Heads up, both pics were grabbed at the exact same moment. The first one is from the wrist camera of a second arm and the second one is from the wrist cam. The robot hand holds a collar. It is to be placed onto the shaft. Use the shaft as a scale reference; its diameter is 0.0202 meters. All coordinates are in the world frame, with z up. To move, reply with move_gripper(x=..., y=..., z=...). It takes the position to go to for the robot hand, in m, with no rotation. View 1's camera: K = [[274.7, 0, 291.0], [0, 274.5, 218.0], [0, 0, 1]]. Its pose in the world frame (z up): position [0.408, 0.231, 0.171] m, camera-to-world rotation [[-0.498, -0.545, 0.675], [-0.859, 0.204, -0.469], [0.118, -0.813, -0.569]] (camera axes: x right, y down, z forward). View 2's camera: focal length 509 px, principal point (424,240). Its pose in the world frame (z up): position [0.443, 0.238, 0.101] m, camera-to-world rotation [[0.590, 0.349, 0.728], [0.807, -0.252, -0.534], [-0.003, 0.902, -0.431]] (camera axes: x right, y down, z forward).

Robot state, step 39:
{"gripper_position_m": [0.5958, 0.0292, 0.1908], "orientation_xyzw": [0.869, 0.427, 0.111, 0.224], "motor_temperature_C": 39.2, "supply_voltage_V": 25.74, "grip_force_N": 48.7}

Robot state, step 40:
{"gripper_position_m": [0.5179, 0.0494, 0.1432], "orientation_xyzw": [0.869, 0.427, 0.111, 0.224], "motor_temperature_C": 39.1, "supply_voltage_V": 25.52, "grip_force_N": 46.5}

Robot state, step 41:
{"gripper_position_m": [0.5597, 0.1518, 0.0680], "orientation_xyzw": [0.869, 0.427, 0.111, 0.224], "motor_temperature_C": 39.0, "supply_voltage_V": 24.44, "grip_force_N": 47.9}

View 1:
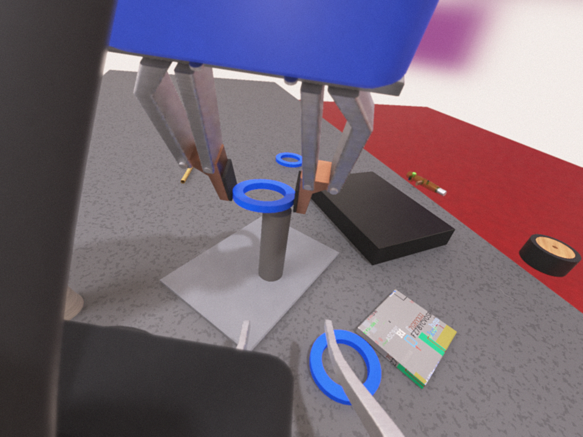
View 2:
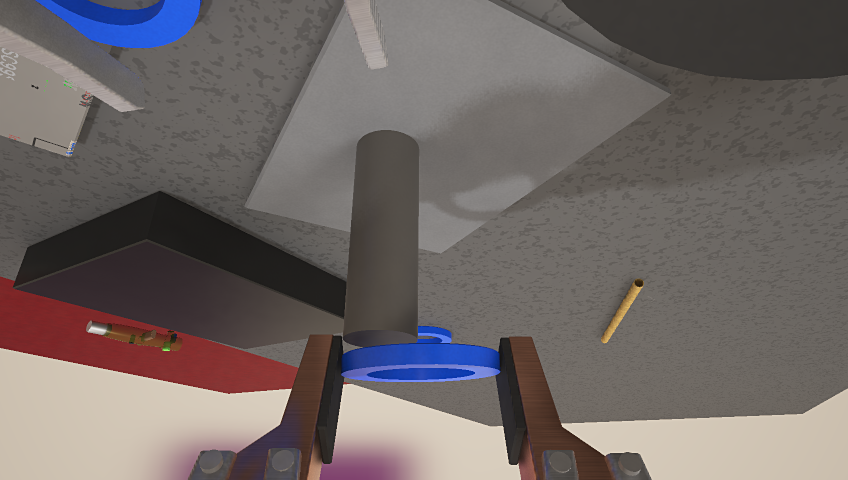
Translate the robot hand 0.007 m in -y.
move_gripper(x=0.5597, y=0.1448, z=0.0680)

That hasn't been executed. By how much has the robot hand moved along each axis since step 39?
[-0.0361, 0.1226, -0.1228]
